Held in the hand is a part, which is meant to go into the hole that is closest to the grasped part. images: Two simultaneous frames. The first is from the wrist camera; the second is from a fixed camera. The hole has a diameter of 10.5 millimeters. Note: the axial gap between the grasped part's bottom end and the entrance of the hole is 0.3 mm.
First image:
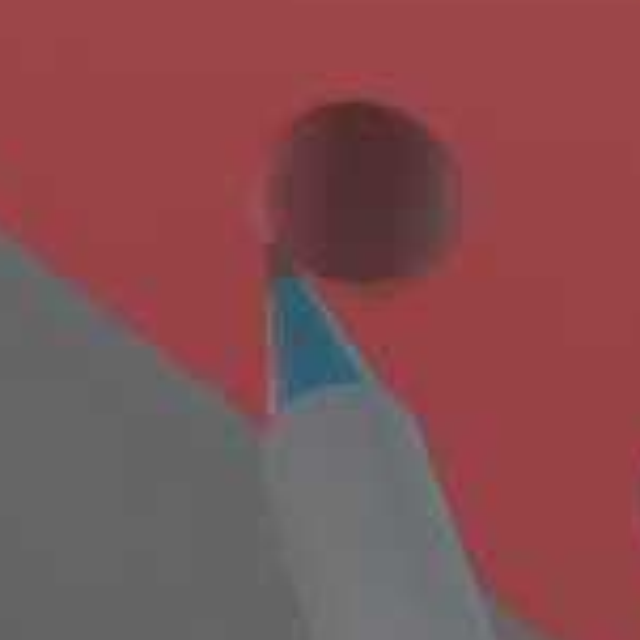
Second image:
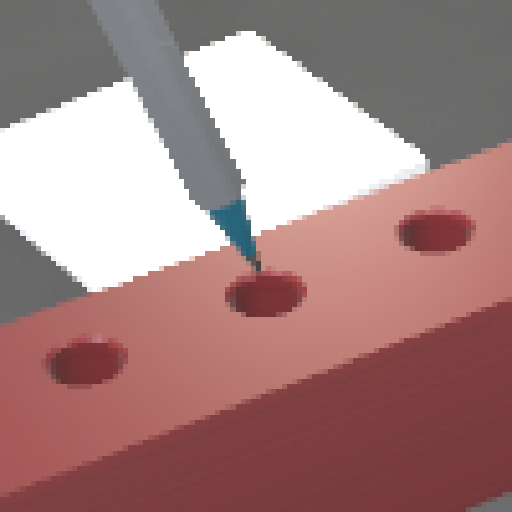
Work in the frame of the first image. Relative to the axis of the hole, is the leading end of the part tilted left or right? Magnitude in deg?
14° left
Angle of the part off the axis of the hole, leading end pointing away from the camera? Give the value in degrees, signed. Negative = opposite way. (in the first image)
-9
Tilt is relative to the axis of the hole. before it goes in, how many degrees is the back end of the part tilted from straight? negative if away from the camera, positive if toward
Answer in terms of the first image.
-9°
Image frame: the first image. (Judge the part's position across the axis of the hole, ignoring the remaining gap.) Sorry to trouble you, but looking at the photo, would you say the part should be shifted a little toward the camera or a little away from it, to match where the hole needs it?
toward
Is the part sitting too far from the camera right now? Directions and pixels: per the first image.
Yes
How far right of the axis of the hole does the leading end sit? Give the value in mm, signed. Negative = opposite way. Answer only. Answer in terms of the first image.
-4.2
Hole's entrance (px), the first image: [355, 200]
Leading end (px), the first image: [273, 249]
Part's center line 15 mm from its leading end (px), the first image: [329, 416]
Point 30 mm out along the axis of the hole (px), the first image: [340, 465]
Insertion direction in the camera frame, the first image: [-0.07, -0.59, 0.80]
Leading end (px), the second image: [259, 271]
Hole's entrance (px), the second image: [265, 293]
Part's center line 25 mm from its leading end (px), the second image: [199, 154]
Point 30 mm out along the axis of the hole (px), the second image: [248, 123]
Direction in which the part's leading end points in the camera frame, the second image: [0.19, 0.64, 0.75]
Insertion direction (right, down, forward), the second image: [-0.04, 0.78, 0.63]
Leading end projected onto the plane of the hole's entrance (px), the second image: [259, 273]
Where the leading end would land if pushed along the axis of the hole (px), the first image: [273, 247]
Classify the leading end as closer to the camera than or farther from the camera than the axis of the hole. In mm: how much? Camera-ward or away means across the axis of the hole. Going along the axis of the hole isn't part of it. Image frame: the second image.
5.3 mm farther
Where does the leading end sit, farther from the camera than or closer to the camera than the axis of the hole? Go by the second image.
Farther
